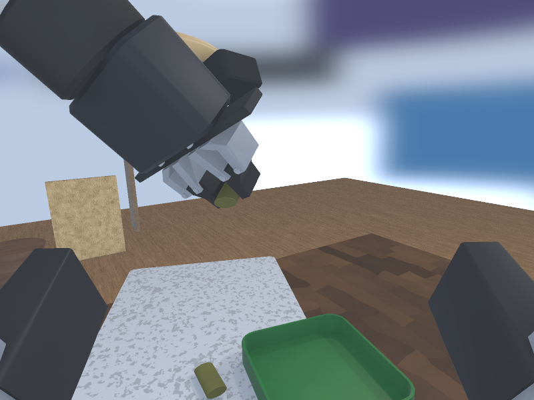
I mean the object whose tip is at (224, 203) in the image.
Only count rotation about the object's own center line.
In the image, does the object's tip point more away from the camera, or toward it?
Toward

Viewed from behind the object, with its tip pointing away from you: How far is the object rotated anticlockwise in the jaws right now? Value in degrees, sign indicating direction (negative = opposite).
8.9

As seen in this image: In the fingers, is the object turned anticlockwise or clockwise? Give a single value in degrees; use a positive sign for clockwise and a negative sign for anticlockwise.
8.9

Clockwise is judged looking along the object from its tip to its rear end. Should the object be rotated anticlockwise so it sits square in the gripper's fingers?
Yes
